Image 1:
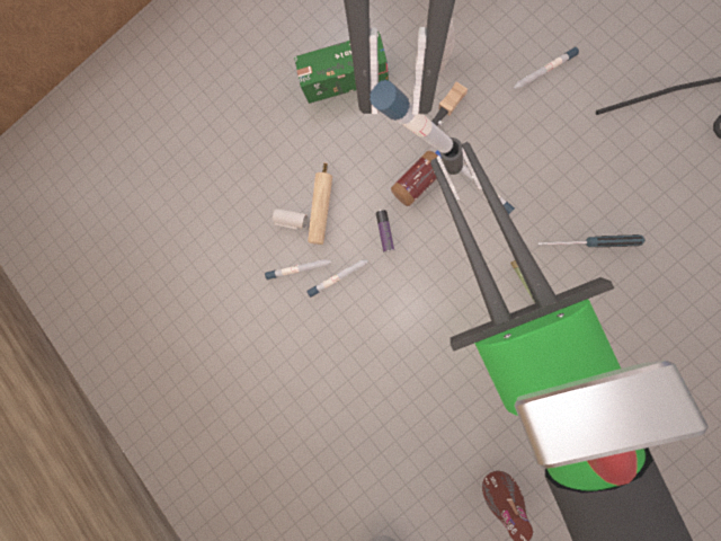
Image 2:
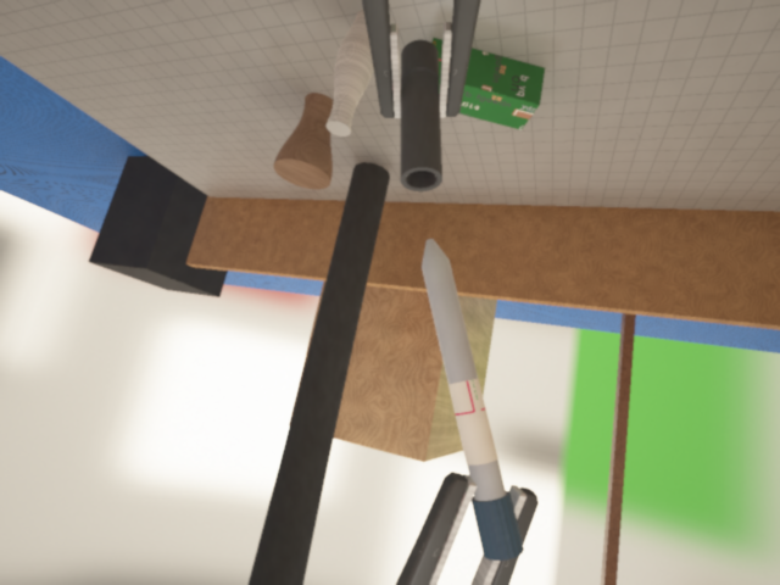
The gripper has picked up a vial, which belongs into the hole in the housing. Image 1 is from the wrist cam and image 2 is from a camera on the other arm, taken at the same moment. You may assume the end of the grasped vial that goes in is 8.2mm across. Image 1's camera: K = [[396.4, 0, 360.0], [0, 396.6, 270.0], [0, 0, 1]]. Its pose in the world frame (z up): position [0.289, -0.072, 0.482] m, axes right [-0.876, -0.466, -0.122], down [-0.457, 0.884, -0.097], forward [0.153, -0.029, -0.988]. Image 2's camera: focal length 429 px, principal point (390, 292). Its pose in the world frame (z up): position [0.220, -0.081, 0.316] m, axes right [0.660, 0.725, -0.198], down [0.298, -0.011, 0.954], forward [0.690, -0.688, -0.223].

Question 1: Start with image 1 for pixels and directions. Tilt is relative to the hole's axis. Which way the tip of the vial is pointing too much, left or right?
It points too much to the right.

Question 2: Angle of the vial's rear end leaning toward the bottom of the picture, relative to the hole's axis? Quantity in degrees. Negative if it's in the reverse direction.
-1

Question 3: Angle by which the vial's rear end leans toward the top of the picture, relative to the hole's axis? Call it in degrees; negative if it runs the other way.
1

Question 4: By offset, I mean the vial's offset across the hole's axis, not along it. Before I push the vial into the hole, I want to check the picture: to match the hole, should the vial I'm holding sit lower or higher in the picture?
higher
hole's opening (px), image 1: (450, 149)
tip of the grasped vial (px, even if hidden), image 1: (448, 147)
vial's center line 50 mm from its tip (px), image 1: (416, 122)
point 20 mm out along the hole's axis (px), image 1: (449, 140)
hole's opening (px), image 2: (421, 180)
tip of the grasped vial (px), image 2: (429, 240)
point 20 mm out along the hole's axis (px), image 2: (422, 236)
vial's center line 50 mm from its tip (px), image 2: (470, 413)
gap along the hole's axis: 23.4 mm
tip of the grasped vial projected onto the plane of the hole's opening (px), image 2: (428, 172)
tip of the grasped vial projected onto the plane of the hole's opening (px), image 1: (450, 156)

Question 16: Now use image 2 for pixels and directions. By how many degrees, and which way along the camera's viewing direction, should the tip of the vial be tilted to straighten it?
7° away from the camera

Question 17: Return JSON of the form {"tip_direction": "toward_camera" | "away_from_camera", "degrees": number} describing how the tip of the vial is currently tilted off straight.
{"tip_direction": "toward_camera", "degrees": 7}
